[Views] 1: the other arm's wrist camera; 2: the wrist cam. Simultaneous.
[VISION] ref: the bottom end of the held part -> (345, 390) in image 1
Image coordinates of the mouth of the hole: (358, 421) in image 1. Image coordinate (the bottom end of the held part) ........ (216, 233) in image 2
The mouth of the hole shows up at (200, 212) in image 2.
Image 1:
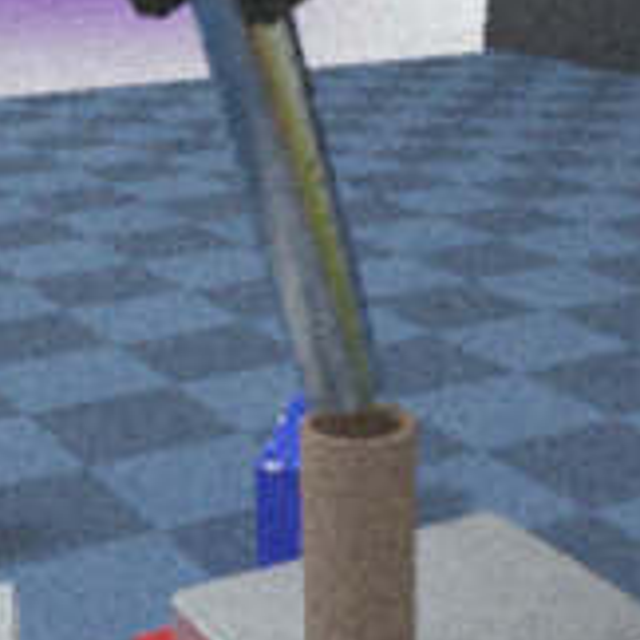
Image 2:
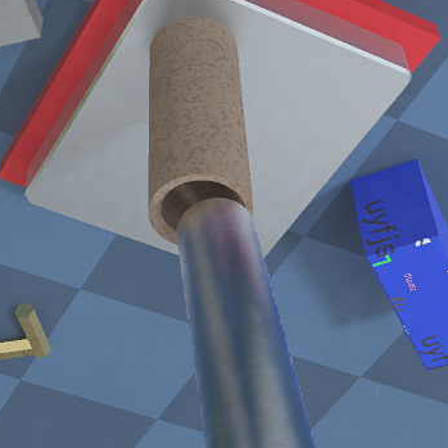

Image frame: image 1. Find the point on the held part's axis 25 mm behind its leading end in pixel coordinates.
(306, 246)
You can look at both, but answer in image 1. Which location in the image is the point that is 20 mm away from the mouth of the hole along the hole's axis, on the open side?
(356, 294)
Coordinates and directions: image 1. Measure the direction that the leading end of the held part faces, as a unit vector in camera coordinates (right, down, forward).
[0.22, 0.84, 0.51]
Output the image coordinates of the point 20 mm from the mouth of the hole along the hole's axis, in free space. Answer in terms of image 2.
(205, 308)
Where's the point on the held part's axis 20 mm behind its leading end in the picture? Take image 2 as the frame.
(230, 303)
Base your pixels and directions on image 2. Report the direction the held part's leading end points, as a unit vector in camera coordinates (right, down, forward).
[-0.04, -0.31, 0.95]
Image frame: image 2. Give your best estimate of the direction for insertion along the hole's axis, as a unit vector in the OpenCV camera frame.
[0.01, -0.57, 0.82]
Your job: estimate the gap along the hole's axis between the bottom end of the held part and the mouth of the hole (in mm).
5
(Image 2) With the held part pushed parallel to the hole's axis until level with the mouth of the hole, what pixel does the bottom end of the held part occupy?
(214, 212)
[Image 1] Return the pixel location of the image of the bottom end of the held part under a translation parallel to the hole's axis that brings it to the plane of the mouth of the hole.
(345, 418)
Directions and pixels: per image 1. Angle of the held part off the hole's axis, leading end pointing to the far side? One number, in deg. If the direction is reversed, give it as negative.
+13
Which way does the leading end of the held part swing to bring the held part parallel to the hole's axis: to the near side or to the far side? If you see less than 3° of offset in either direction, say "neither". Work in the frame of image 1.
Near side
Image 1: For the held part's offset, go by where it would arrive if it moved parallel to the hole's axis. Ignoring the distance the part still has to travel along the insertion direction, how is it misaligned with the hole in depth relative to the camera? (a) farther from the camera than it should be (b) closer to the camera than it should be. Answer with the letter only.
a
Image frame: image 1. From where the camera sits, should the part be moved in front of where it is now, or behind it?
in front
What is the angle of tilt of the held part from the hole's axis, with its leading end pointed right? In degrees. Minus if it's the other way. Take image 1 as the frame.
+12
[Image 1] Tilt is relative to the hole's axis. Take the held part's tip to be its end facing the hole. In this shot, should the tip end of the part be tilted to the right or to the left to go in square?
It should be tilted to the left.
